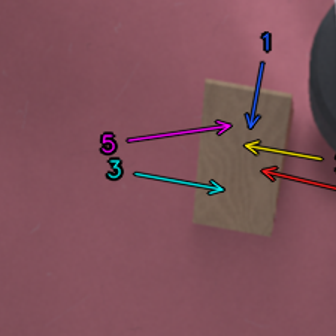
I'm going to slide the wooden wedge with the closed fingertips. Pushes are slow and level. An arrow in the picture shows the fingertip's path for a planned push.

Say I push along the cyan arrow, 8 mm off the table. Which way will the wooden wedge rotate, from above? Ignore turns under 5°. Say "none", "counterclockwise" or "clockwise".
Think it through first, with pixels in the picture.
The push goes from [135, 173] to [222, 189].
In the picture, it goes mostly right.
The center of mass is at [245, 144].
The push's line passes below the center of mass.
Pushing right, below the center of mass, turns it counterclockwise.
Answer: counterclockwise
